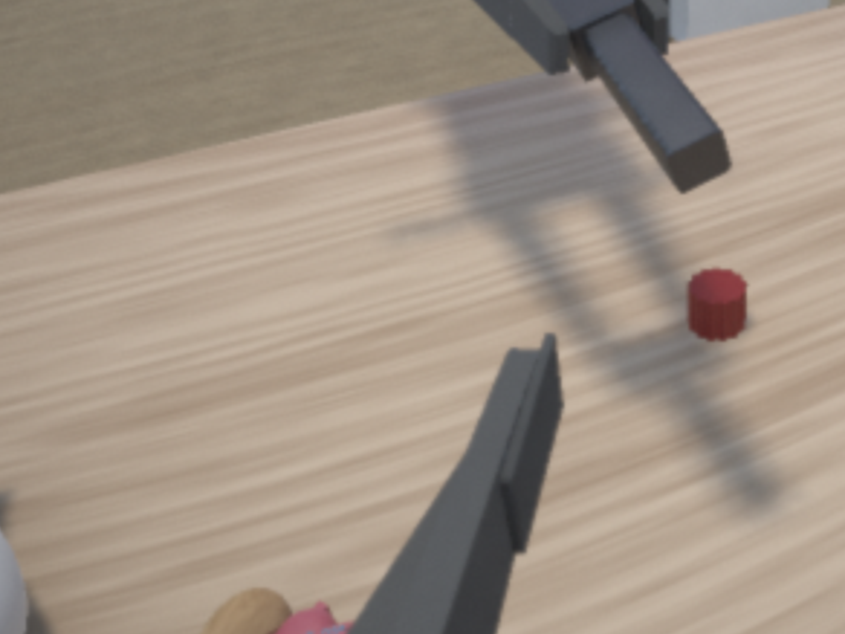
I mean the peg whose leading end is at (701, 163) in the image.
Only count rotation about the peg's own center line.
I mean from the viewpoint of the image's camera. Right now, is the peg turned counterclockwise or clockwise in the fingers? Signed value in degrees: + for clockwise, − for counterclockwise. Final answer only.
-17
